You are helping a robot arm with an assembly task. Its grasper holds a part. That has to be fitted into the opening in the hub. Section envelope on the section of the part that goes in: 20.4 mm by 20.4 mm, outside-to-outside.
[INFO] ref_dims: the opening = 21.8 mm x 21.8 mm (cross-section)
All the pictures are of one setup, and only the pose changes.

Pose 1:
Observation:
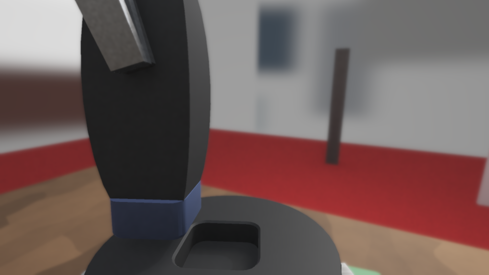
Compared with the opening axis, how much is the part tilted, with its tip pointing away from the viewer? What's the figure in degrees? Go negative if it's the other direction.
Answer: 0
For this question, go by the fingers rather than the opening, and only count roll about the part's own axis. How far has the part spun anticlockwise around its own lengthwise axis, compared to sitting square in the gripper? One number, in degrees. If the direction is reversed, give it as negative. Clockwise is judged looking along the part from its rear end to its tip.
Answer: 0
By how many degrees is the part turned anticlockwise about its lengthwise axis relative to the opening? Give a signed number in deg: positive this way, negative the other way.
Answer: 0
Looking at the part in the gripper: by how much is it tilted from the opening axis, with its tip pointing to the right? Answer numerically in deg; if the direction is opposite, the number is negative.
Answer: 0
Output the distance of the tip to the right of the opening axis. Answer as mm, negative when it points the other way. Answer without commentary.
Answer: -17
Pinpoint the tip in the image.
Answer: (161, 220)

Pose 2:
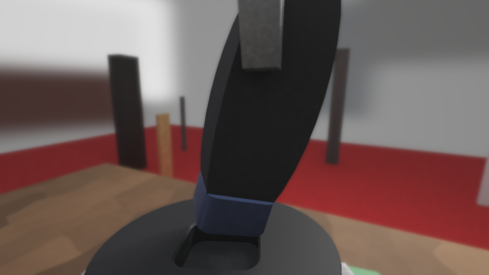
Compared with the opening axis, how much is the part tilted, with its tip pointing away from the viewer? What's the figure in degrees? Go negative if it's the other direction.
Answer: +3
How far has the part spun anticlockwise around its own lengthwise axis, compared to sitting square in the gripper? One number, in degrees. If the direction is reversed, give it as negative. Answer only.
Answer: +31
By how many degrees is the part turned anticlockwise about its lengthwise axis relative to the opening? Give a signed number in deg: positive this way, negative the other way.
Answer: +21
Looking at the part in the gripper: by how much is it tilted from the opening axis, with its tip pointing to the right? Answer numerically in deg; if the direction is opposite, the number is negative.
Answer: -16
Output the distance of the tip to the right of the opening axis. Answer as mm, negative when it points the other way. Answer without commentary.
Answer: +2
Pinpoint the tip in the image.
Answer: (225, 215)

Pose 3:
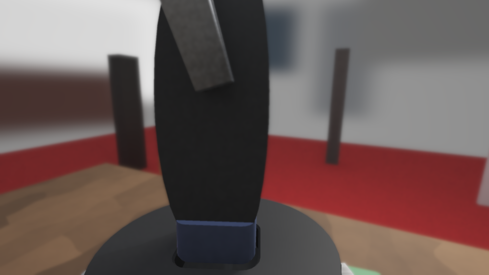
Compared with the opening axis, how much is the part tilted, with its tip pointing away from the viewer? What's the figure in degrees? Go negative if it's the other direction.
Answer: 0
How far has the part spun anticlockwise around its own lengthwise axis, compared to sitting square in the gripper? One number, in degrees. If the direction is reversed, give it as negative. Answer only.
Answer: 0
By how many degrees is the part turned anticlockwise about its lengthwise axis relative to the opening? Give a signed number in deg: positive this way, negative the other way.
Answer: 0
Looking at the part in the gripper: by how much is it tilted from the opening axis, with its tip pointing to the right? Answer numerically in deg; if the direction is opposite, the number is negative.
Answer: 0
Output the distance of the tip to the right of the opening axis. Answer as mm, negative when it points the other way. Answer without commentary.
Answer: 0
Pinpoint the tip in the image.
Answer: (220, 240)

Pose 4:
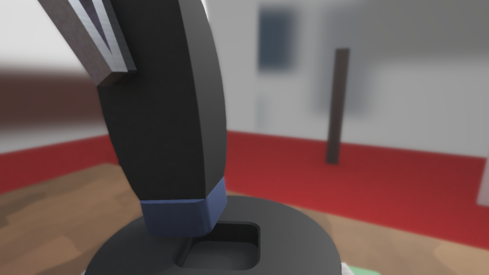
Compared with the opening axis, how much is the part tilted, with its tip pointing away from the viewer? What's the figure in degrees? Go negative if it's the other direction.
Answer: +1
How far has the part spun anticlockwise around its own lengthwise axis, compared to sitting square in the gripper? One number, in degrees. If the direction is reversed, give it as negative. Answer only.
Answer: +19
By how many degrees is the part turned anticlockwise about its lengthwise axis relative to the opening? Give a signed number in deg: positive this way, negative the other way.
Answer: -8
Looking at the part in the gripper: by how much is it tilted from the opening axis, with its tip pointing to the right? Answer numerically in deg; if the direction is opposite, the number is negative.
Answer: +8
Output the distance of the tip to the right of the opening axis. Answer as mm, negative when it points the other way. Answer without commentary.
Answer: -9
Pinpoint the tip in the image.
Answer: (190, 217)

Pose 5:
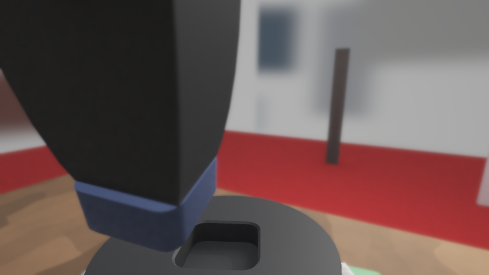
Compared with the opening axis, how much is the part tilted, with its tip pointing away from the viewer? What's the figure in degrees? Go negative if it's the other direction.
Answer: +20
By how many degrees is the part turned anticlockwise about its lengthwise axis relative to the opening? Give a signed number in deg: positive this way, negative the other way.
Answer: -10
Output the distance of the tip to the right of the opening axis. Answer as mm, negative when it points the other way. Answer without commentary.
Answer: -15
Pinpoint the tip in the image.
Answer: (160, 205)
